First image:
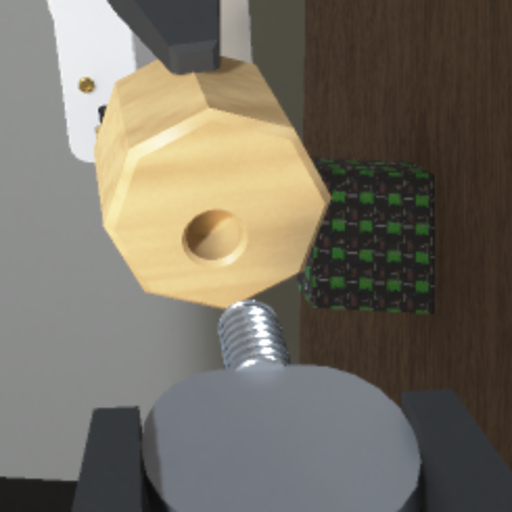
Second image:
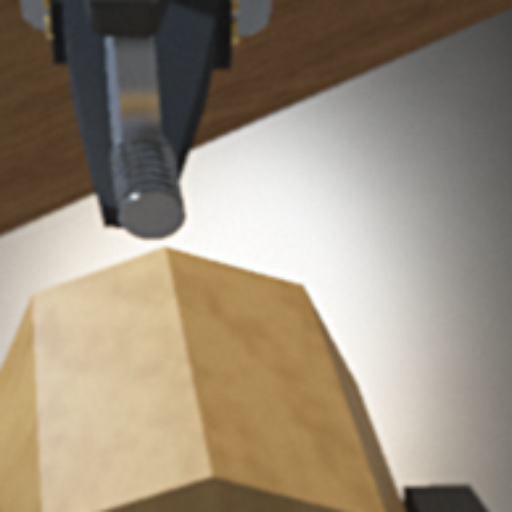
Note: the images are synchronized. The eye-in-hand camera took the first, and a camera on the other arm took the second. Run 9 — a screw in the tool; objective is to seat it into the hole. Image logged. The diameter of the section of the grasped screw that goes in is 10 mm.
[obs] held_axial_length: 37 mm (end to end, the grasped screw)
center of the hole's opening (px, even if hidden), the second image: (206, 368)
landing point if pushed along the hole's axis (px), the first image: (215, 225)
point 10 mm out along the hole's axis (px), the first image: (226, 273)
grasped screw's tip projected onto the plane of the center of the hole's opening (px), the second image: (183, 370)
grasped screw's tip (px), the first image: (248, 324)
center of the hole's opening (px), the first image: (215, 238)
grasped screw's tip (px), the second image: (153, 218)
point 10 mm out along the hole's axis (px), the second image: (192, 303)
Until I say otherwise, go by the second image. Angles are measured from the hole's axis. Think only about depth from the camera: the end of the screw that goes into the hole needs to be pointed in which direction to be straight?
Toward the camera
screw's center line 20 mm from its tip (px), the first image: (271, 431)
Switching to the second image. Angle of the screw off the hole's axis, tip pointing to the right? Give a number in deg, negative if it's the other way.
-0.8
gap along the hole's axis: 25.9 mm
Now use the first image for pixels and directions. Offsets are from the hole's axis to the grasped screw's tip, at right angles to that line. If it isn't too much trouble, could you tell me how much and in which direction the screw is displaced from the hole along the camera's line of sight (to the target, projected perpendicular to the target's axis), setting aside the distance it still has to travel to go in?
2.7 mm toward the camera
